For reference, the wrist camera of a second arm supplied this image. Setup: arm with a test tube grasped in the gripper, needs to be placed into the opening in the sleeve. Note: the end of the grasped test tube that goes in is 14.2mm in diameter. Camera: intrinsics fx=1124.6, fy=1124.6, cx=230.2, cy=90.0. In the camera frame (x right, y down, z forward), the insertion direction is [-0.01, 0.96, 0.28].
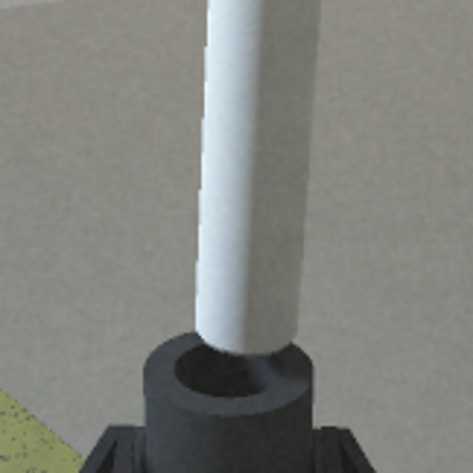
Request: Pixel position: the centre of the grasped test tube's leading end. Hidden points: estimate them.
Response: (246,331)
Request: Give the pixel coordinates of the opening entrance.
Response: (228,368)
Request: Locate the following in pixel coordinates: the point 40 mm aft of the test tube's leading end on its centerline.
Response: (262,57)
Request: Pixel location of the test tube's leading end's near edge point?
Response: (246,357)
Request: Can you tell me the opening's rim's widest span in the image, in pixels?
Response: 110 px
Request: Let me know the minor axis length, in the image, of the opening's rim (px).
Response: 56 px
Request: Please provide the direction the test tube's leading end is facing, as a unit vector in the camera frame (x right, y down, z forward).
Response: [-0.05, 0.95, 0.32]
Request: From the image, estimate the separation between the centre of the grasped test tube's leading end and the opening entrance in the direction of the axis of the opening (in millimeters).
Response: 3 mm
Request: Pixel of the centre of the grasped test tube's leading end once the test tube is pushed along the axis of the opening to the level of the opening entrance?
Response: (245,353)
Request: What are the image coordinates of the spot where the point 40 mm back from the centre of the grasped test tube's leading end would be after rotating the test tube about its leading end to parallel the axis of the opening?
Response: (250,52)
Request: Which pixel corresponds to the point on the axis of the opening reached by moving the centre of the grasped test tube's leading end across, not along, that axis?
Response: (229,346)
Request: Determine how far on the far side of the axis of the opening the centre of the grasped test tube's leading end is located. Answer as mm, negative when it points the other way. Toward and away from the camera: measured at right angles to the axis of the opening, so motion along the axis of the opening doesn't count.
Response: 4
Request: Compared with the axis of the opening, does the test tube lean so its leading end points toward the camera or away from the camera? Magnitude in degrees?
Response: Away, 3°
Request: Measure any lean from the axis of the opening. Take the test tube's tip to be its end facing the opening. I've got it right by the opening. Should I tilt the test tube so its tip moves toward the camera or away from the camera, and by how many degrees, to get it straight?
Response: Tip toward the camera, 3°
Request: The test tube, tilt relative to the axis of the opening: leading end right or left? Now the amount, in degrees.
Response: Left, 2°
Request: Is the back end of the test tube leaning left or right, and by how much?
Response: Right, 2°
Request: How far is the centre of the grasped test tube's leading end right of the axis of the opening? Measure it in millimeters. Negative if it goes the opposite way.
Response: 2
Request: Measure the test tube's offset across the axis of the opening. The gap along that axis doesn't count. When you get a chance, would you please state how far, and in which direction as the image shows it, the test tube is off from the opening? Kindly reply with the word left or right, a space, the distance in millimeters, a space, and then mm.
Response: right 2 mm
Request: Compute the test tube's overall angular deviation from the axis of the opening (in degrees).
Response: 3°
